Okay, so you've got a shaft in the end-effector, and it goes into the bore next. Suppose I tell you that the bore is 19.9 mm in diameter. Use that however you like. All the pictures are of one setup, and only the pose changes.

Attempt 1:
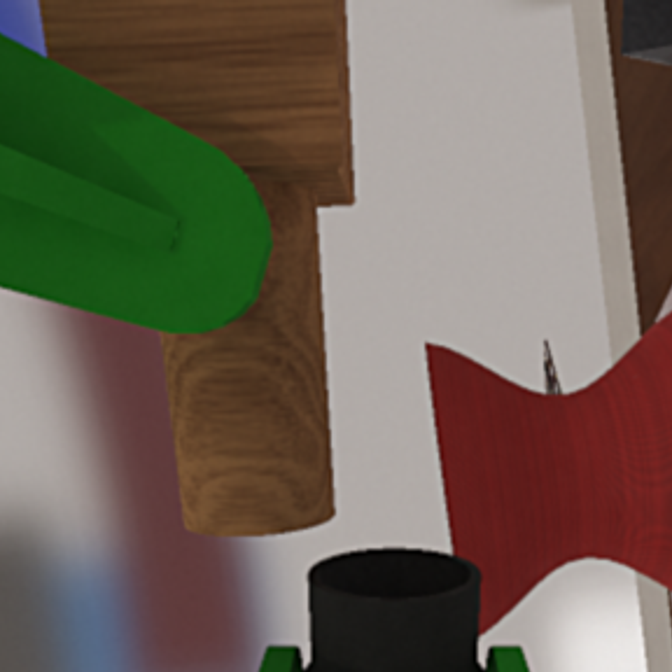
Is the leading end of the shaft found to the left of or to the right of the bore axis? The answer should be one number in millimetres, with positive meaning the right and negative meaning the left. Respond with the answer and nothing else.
-16.7

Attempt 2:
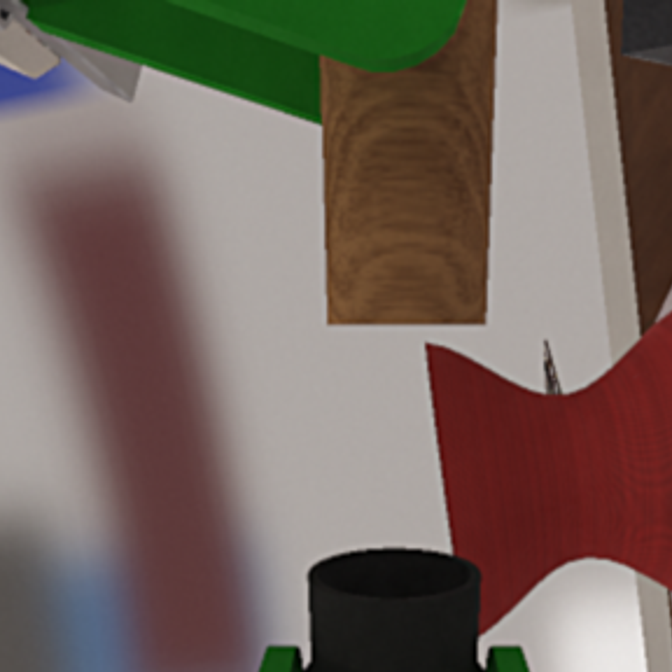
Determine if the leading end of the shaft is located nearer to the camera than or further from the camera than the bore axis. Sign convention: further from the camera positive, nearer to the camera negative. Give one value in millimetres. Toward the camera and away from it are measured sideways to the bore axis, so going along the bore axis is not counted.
1.4
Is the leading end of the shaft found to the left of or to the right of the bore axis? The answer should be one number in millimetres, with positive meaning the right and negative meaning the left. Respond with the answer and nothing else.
1.4

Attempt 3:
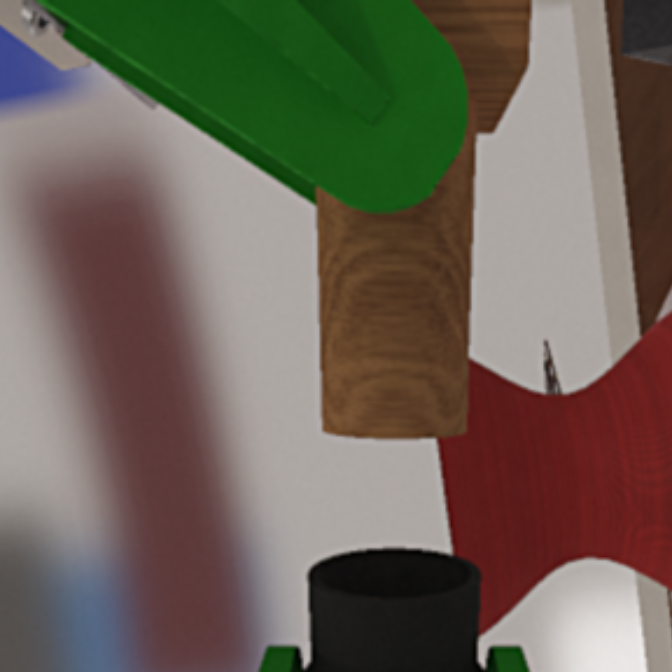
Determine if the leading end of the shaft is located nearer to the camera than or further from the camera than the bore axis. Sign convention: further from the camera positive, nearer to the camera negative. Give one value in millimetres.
6.6
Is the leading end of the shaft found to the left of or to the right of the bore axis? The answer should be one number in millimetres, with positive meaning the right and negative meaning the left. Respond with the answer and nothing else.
0.0

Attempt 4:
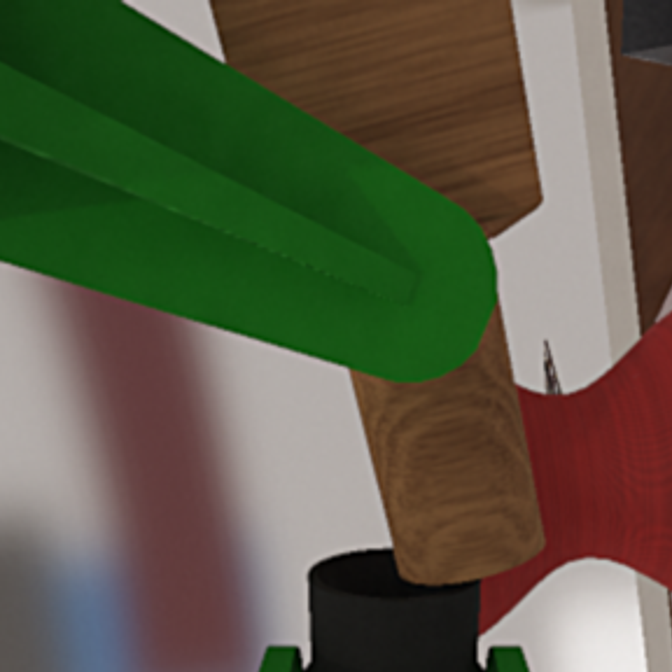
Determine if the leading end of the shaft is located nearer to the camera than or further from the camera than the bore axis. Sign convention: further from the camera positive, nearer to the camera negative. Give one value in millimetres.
0.0
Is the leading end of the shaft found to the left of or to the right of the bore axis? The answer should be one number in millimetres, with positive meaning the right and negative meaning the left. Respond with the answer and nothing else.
9.8

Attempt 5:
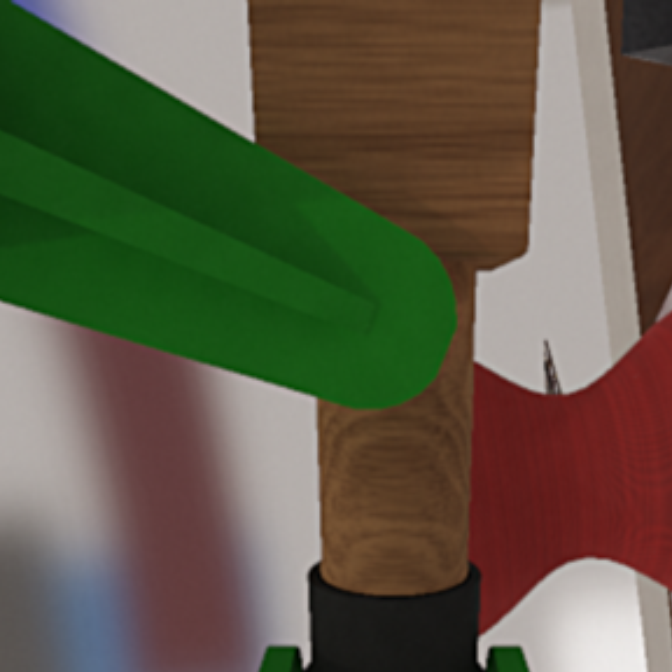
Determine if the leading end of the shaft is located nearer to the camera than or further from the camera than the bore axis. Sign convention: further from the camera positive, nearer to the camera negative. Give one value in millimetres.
0.0
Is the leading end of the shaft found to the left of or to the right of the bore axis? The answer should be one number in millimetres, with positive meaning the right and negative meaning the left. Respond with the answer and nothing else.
0.0

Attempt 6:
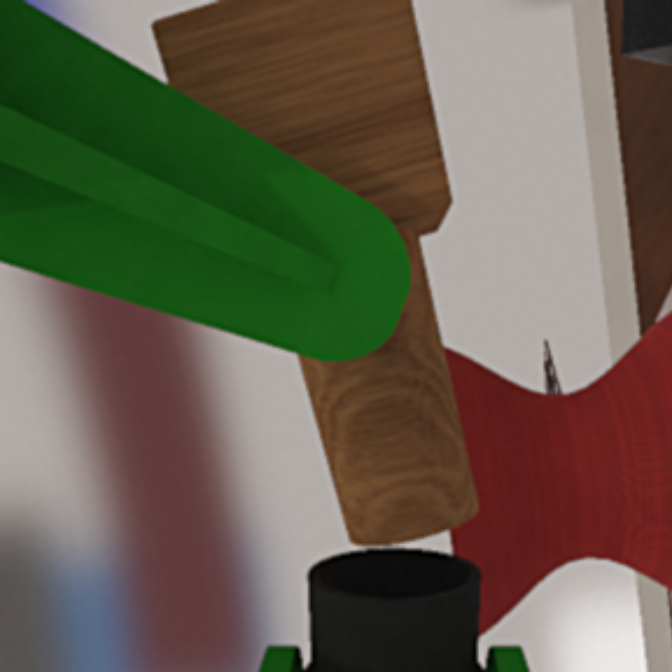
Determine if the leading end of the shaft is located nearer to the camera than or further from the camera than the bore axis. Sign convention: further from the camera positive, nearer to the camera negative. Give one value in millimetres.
10.8
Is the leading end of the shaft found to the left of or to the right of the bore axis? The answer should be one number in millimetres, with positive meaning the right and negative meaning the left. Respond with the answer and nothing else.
2.5

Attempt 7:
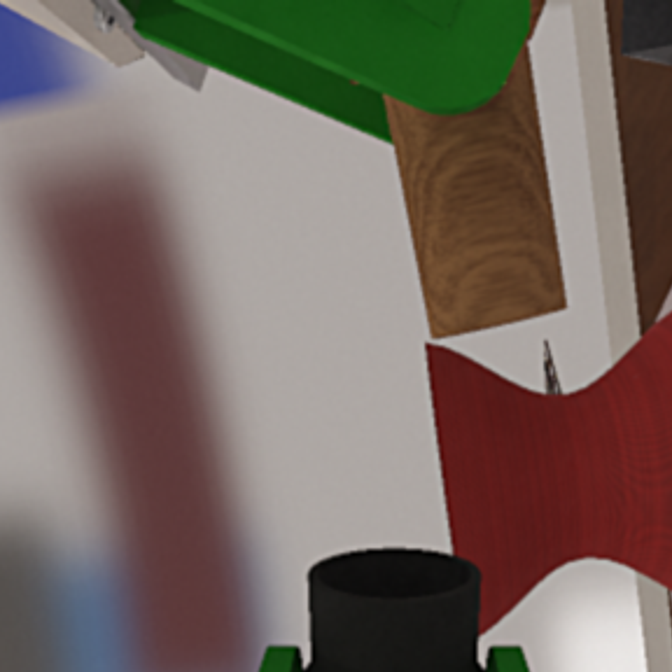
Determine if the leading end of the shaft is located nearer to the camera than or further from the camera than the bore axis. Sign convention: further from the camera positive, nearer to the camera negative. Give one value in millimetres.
17.7
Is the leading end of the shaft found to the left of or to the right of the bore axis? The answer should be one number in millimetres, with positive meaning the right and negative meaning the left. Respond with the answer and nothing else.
13.0

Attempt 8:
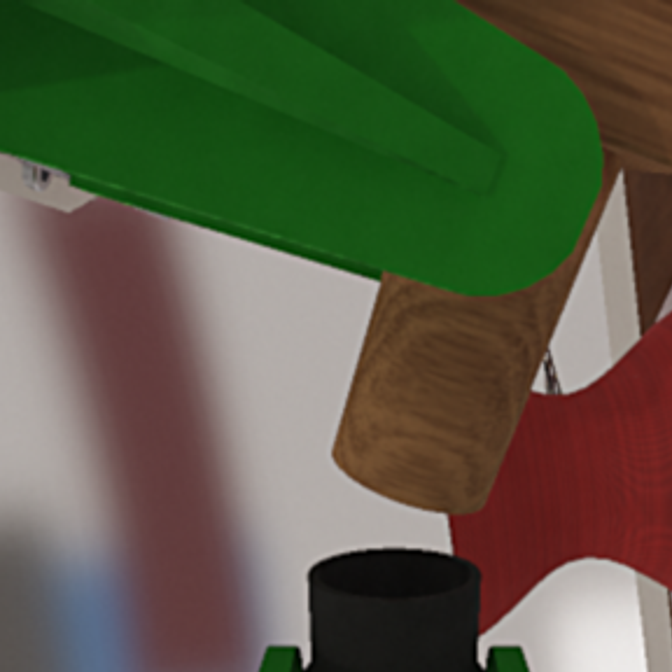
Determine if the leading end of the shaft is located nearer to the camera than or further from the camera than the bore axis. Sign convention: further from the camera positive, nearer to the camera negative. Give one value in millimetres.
-5.8
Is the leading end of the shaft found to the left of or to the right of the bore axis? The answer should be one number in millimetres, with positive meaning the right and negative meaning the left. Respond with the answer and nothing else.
1.8
